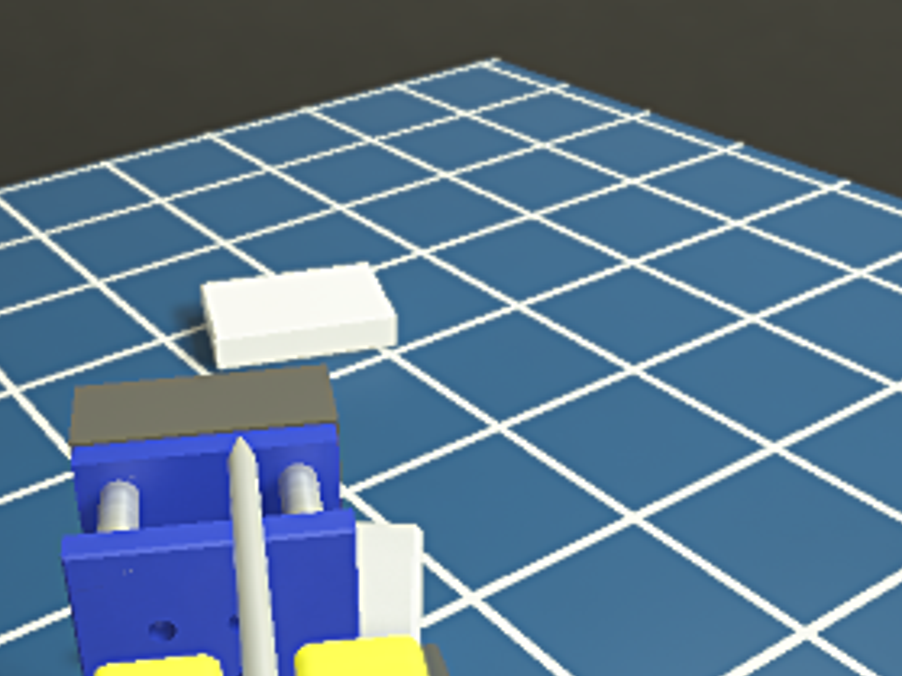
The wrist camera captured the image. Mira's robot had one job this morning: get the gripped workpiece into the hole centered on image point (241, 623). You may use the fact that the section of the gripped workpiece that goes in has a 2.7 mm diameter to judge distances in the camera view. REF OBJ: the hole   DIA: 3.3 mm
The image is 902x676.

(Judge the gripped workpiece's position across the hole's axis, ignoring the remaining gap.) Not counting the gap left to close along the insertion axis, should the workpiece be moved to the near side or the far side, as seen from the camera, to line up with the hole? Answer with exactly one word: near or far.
far
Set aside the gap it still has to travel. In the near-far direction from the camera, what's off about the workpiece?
It's too near the camera.
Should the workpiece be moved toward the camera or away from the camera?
away from the camera
